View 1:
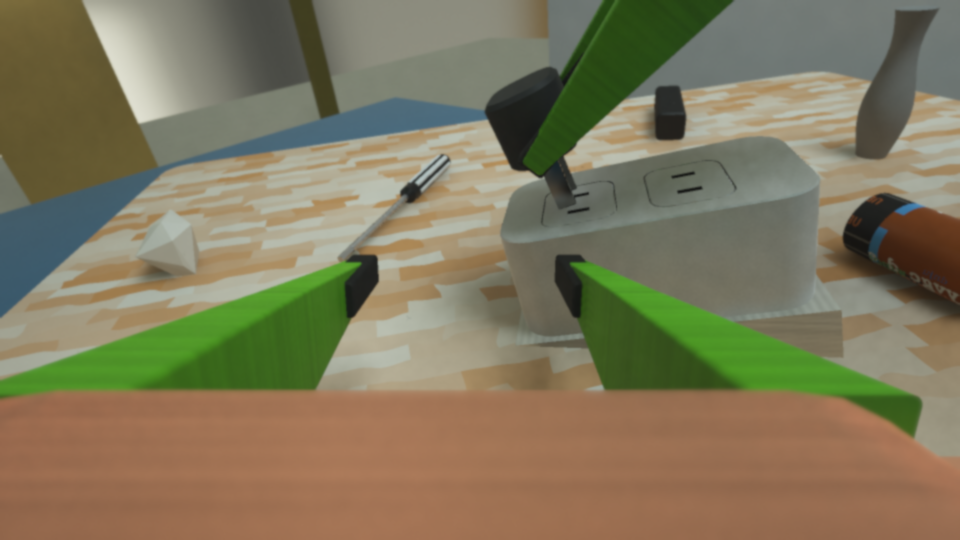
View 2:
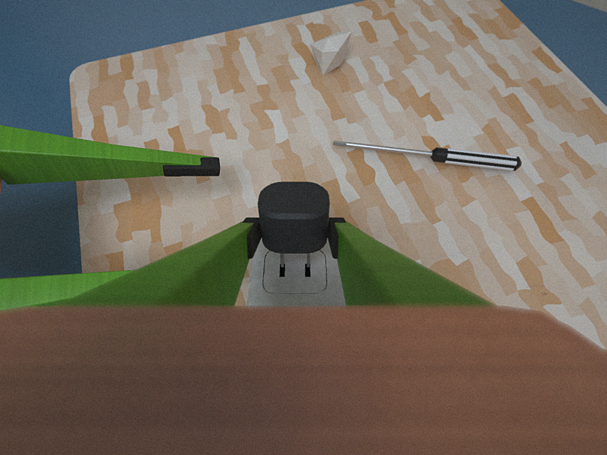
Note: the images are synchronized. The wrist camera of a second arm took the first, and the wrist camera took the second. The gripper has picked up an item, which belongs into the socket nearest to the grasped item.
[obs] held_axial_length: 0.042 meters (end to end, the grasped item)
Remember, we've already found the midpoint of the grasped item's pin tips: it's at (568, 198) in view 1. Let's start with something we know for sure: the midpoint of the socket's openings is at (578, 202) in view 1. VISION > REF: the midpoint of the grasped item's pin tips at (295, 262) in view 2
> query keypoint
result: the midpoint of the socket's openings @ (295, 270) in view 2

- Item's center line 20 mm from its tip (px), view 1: (546, 147)
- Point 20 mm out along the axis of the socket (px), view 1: (567, 148)
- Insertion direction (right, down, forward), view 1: [0.28, 0.83, 0.48]
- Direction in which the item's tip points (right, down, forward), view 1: [0.45, 0.79, 0.41]
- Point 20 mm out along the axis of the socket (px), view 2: (293, 249)
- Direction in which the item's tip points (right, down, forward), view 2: [0.00, 0.72, 0.69]
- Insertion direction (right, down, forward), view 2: [0.00, 0.58, 0.81]
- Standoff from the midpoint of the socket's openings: 2 mm
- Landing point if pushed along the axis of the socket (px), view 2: (295, 264)
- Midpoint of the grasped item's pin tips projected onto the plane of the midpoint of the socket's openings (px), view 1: (569, 204)
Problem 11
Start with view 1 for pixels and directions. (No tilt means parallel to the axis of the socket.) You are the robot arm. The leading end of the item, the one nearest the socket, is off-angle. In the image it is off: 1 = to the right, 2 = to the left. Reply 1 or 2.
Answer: 1
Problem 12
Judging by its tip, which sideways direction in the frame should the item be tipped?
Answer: Left
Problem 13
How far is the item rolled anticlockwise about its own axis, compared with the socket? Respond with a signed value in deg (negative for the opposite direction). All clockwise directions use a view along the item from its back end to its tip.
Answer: 0
